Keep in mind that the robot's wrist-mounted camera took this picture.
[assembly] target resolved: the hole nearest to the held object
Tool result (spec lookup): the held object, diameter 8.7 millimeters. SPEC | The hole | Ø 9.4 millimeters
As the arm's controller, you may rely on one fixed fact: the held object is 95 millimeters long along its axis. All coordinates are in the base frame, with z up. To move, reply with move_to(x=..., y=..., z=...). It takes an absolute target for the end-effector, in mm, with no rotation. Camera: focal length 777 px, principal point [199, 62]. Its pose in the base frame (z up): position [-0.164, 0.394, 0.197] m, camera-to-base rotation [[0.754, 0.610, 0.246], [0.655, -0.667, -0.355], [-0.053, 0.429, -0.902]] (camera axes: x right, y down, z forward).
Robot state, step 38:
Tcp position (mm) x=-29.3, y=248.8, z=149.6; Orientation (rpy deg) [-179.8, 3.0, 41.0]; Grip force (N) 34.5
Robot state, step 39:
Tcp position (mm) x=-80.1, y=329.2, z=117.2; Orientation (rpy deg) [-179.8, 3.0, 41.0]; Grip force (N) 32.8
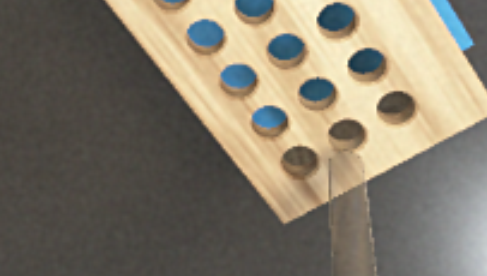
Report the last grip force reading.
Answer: 32.8 N

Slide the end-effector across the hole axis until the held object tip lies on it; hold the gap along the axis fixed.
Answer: move_to(x=-82.2, y=332.8, z=117.2)
